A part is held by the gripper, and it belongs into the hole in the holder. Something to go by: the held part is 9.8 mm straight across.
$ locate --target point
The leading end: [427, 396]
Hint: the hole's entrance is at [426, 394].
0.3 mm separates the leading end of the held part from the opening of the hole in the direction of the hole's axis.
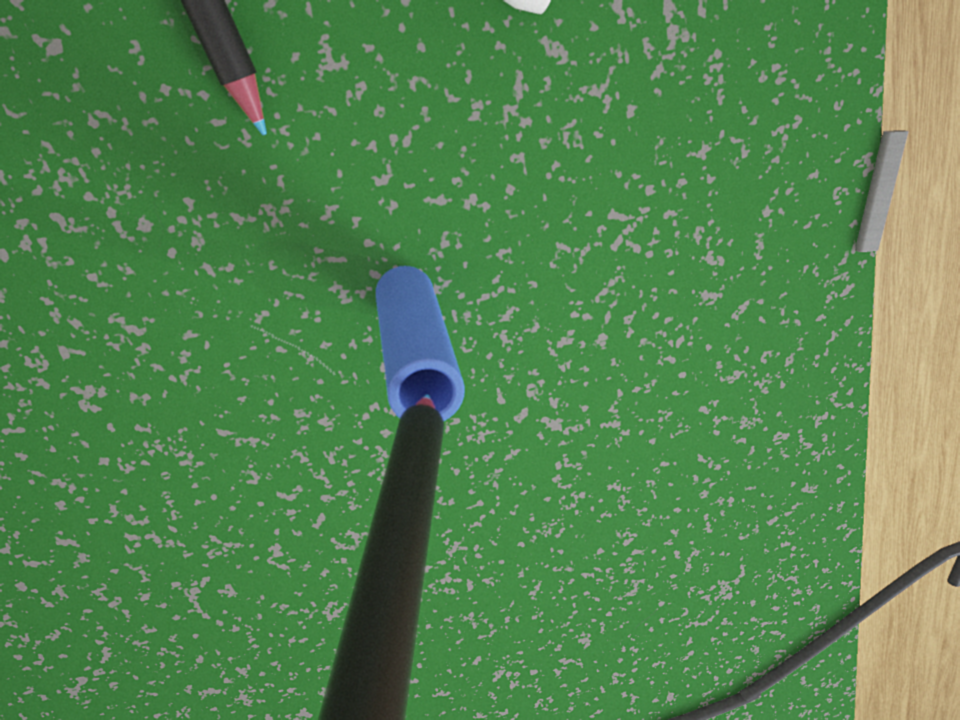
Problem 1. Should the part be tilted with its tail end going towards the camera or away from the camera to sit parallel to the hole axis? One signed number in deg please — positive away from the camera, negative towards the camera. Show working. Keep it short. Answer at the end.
Leading end at [427, 396]
50 mm back along its center line: [402, 519]
If it were straight, that would be at [458, 541]
The difference has a component of 29.5 px towards the camera
At about 4.52 px/mm, that's 29.5 / 4.52 = 6.5 mm
Its tail end leans asin(6.5 / 50) = 7° that way, so its leading end points away from the camera
=> +7
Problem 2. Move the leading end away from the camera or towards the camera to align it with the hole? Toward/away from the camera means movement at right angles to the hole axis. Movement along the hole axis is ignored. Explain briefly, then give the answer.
Leading end at [427, 396], hole at [426, 394]
Gap along the axis ≈ 0.3 mm
Pushed straight in, it lands at [427, 396]
Its miss has a component of 2.4 px away from the camera
Scale that way ≈ 3.67 px/mm
Offset = 2.4 / 3.67 = 0.7 mm
=> towards
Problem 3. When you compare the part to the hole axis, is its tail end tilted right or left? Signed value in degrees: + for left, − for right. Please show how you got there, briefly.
Leading end at [427, 396]
50 mm back along its center line: [402, 519]
If it were straight, that would be at [458, 541]
The difference has a component of 49.9 px left
At about 5.91 px/mm, that's 49.9 / 5.91 = 8.4 mm
Its tail end leans asin(8.4 / 50) = 10° that way, so its leading end points right
=> +10
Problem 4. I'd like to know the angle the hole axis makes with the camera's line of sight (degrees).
30
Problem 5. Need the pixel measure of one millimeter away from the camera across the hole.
3.7
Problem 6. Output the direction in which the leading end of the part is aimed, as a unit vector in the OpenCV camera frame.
[0.00, -0.37, 0.93]
